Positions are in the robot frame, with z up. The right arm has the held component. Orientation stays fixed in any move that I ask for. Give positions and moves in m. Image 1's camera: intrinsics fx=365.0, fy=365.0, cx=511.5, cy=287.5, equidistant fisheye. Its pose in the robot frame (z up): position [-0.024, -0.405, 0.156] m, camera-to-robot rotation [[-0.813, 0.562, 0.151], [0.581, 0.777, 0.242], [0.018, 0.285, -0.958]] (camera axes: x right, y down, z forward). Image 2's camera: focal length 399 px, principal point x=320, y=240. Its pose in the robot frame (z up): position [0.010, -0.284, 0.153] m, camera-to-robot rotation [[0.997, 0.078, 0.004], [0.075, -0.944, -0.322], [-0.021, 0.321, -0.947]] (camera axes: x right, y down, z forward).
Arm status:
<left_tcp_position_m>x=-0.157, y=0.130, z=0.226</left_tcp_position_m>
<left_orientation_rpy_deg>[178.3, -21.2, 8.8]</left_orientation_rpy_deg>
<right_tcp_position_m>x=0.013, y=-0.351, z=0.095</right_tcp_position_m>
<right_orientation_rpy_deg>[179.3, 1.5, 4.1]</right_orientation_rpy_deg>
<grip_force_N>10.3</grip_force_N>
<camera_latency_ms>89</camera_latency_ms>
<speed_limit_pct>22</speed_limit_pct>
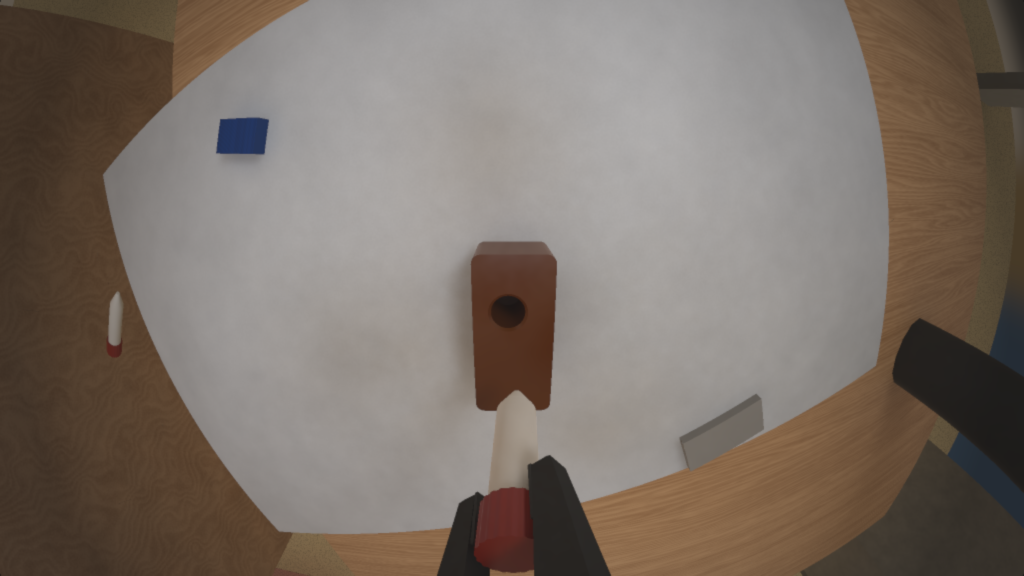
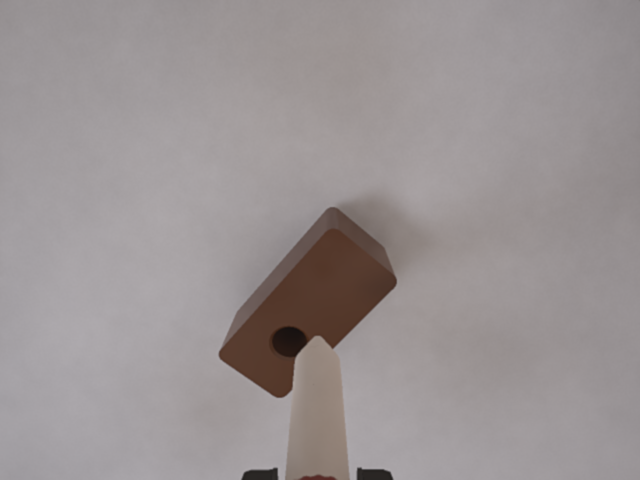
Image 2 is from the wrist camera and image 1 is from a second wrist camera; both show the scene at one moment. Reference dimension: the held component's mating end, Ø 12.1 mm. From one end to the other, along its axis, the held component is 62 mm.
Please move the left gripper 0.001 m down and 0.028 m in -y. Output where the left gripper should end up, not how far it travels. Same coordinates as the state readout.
x=-0.157, y=0.102, z=0.225
